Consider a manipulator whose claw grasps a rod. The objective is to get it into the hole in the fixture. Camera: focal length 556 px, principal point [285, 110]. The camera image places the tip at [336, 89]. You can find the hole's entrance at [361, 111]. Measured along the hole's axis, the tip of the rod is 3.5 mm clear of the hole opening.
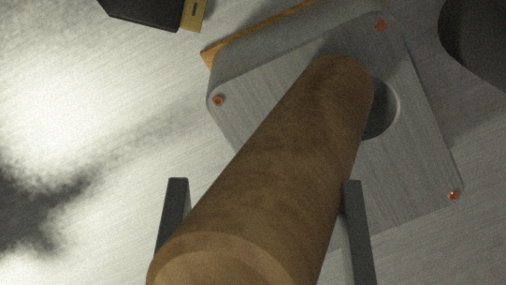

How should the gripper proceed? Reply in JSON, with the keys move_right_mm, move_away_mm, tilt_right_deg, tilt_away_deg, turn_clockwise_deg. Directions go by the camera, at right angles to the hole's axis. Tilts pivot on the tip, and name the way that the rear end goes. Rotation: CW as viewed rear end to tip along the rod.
{"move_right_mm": 5.9, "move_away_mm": 12.7, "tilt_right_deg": 12, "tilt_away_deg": 14, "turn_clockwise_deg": 0}

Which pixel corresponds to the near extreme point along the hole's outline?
[352, 80]

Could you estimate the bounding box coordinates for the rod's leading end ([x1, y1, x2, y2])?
[305, 58, 368, 119]

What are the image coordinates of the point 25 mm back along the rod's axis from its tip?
[323, 114]

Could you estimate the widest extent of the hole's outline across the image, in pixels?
74 px

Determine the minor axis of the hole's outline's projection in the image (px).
63 px

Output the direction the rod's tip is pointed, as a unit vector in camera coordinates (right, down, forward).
[0.24, -0.32, 0.91]

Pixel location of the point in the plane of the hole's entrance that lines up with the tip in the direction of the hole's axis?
[335, 84]

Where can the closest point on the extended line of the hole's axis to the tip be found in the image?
[363, 116]

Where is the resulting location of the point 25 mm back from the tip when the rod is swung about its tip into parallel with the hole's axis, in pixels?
[347, 128]
